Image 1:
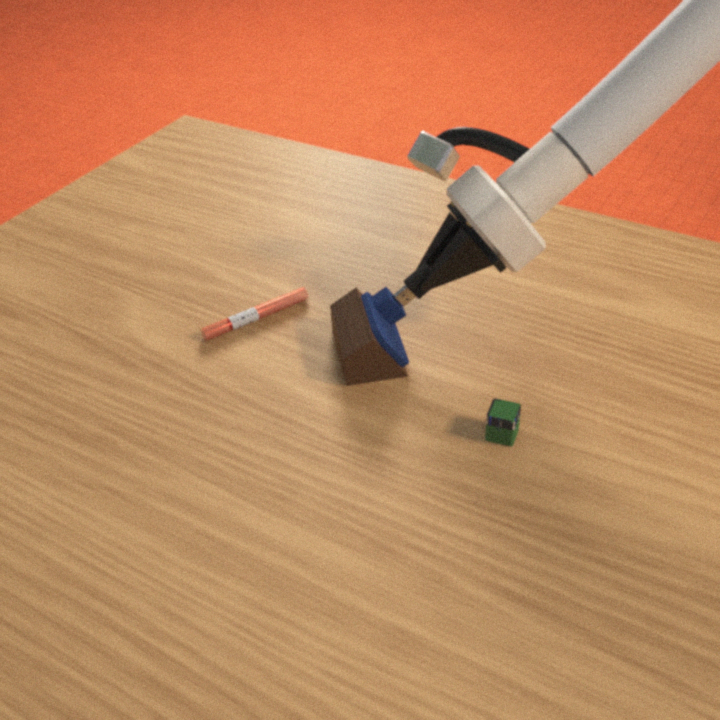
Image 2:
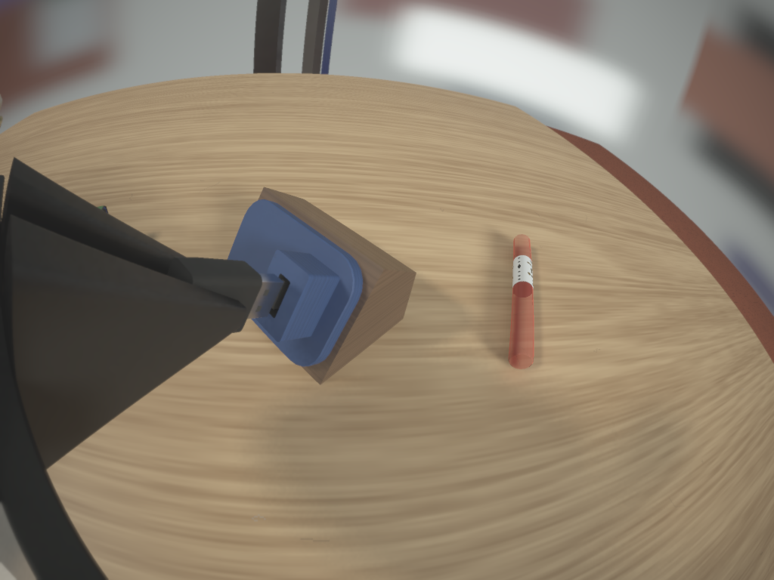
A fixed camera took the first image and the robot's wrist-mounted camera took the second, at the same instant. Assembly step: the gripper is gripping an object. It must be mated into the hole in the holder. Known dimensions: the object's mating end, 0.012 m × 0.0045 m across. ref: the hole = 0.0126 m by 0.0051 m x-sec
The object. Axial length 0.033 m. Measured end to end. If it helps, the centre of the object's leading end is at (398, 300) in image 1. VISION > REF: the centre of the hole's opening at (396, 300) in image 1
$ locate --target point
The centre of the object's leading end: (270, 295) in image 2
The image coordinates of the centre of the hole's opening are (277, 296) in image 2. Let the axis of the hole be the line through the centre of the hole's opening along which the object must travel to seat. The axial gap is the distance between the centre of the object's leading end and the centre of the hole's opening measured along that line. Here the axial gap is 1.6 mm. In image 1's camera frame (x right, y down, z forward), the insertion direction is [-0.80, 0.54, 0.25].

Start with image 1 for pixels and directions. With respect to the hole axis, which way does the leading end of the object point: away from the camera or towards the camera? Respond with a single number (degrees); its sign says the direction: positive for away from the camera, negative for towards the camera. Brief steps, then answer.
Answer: If it were straight, the object would be seen about 80° from end-on
It's seen about 83° from end-on
Its back end leans 83 - 80 = 3° away from the camera, so its leading end points towards the camera
Answer: -3
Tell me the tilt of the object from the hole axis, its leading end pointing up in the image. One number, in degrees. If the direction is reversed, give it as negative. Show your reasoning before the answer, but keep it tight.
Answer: Leading end at (398, 300)
20 mm back along its center line: (419, 283)
If it were straight, that would be at (420, 285)
The difference has a component of 2.9 px up in the image
At about 1.36 px/mm, that's 2.9 / 1.36 = 2.1 mm
Its back end leans asin(2.1 / 20) = 6° that way, so its leading end points down in the image
Answer: -6
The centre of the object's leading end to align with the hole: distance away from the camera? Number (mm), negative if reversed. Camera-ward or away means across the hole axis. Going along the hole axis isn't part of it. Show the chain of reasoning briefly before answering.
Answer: Image 1: leading end at (398, 300), hole at (396, 300)
Image 2: leading end at (270, 295), hole at (277, 296)
Let g be the gap along the axis, d the offset away from image 1's camera, and s the offset downward in image 1
s ≈ 0.9 mm
In image 1 it looks 1.5 mm out along the axis: 0.98 g + 0.18 d = 1.5
In image 2 it looks -0.2 mm across the axis (down is positive): 0.94 d + 0.33 s = -0.2
Solving: g = 1.6 mm, d = -0.5 mm
Answer: +0.5
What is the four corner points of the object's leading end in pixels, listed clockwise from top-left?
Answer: (393, 294), (402, 303), (404, 307), (394, 297)
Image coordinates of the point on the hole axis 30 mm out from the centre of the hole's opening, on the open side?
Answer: (429, 278)
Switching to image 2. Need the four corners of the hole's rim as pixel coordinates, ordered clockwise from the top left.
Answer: (280, 272), (290, 282), (274, 319), (264, 308)
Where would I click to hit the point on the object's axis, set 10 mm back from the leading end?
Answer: (246, 296)
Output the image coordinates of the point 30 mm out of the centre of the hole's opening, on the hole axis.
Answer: (185, 298)
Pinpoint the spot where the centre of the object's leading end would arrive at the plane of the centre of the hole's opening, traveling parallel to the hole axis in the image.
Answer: (274, 295)
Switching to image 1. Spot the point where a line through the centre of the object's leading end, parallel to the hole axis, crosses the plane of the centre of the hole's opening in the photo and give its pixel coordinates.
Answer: (396, 302)
